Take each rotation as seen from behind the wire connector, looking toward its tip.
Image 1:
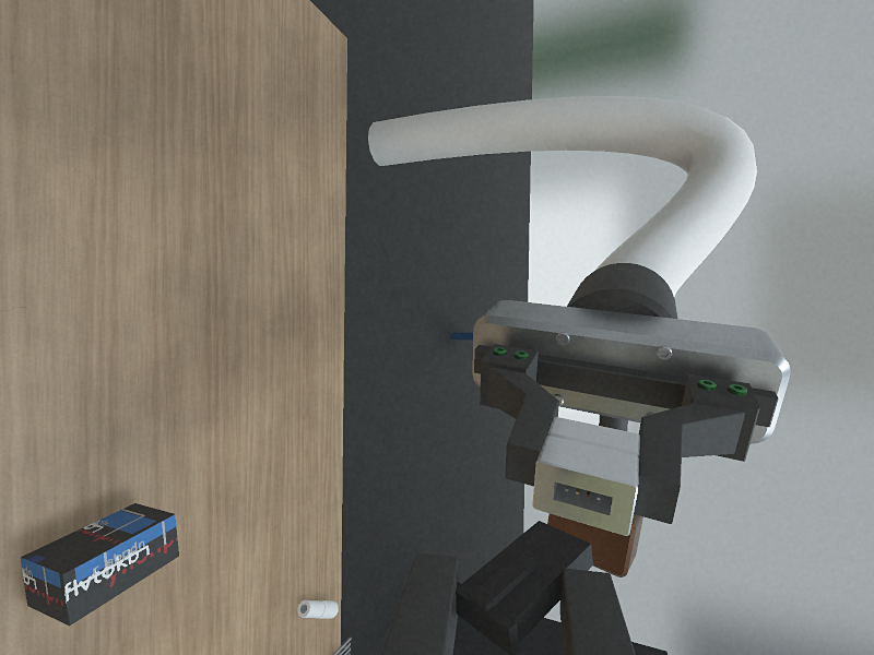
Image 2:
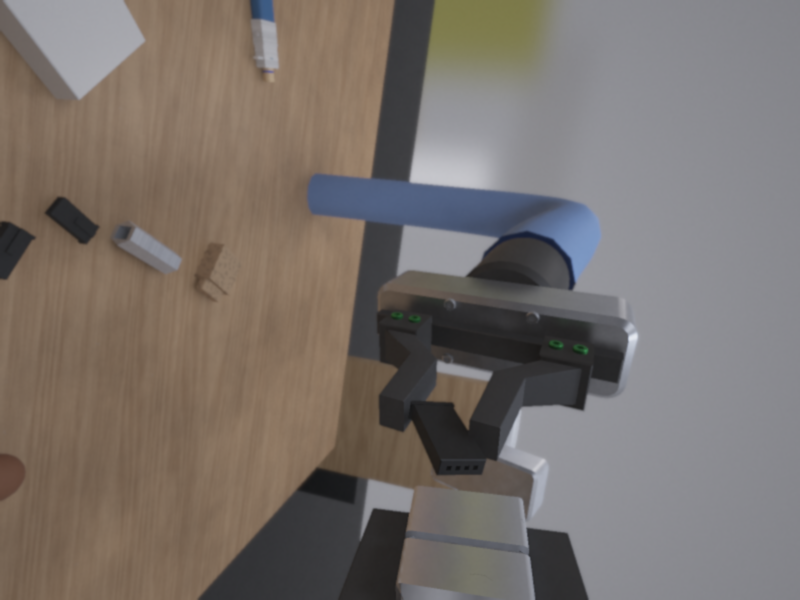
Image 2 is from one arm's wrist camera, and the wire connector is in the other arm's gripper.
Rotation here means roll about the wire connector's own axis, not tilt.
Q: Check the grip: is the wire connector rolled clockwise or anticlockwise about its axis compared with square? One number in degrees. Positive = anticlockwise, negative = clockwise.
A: 10
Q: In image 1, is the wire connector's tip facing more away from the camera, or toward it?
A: away
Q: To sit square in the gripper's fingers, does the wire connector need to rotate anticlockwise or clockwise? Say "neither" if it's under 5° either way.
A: clockwise
